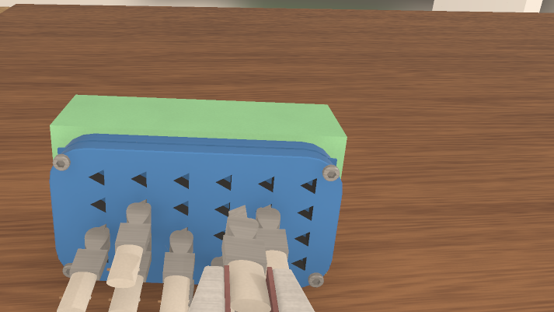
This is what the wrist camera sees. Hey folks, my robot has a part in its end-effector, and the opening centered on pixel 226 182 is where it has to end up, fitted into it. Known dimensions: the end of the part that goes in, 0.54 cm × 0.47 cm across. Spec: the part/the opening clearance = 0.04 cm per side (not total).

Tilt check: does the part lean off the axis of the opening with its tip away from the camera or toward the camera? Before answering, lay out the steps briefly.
If it were straight, the part would be seen about 33° from end-on
It's seen about 23° from end-on
Its tail end leans 33 - 23 = 10° toward the camera, so its tip points away from the camera
So: Away

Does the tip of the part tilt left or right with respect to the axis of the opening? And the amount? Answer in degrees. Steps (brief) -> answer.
Tip at [238, 212]
30 mm back along its center line: [245, 263]
If it were straight, that would be at [243, 282]
The difference has a component of 2.3 px right
At about 4.16 px/mm, that's 2.3 / 4.16 = 0.6 mm
Its tail end leans asin(0.6 / 30) = 1° that way, so its tip points left
So: 1° left

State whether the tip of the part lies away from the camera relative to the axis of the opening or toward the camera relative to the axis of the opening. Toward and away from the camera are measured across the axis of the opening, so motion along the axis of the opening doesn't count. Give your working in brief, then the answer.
Tip at [238, 212], opening at [226, 182]
Gap along the axis ≈ 28.6 mm
Pushed straight in, it lands at [235, 167]
Its miss has a component of 15.1 px toward the camera
Scale that way ≈ 2.46 px/mm
Offset = 15.1 / 2.46 = 6.1 mm
So: Toward
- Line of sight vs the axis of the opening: 30°
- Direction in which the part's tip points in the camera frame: [0.01, -0.18, 0.98]
